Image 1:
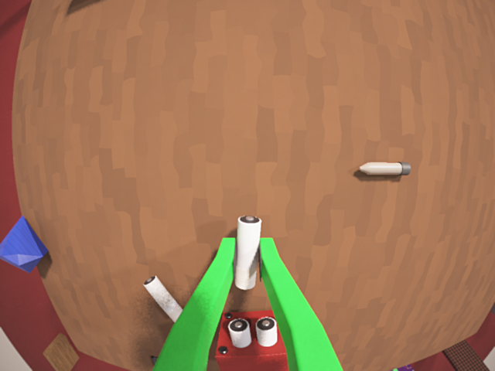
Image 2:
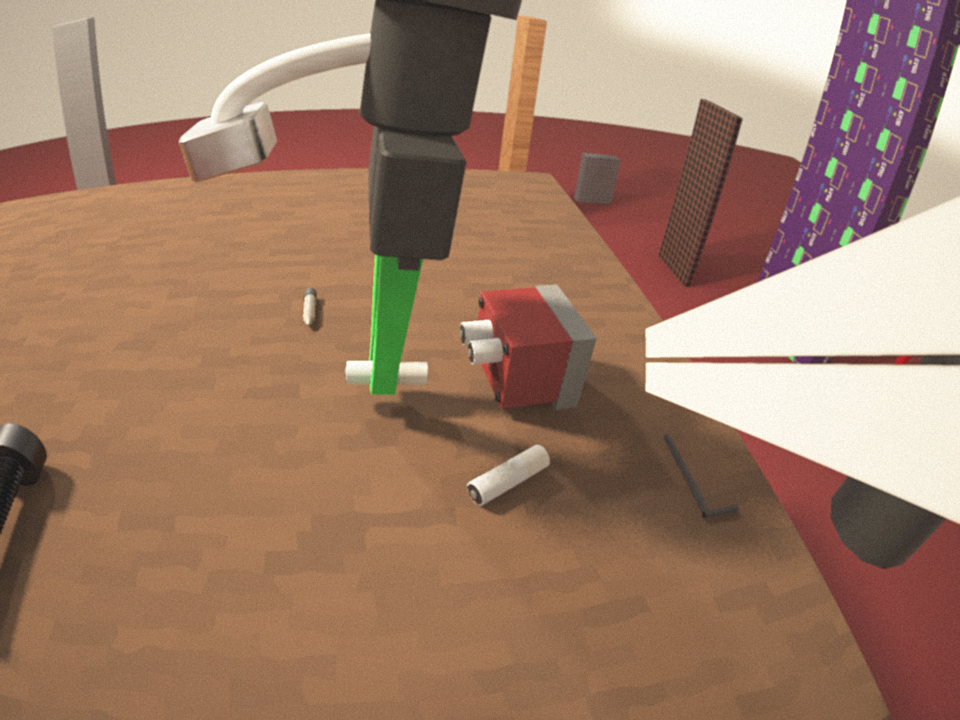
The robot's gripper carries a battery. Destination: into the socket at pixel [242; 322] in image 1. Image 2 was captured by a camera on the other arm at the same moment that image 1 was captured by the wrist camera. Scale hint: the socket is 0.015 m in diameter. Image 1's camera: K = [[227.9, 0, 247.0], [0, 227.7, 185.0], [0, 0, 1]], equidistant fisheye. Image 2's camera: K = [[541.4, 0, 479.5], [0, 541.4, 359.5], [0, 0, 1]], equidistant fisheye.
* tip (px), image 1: (245, 283)
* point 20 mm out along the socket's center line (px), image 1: (239, 305)
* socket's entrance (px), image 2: (494, 373)
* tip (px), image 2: (427, 373)
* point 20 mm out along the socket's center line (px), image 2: (464, 377)
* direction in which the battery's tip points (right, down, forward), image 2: [0.99, 0.01, 0.17]
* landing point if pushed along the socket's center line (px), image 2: (491, 365)
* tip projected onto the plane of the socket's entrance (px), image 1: (251, 323)
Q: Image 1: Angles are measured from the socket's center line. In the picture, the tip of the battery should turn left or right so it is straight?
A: right
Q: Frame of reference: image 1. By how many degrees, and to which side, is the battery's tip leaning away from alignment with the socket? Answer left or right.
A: 9 degrees, left
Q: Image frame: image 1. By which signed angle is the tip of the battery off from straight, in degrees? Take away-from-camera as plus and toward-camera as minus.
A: +2°
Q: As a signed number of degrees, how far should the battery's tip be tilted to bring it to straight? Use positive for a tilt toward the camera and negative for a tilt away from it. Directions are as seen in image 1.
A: +2°
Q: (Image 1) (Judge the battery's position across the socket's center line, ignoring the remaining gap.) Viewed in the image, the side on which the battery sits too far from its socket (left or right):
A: Right
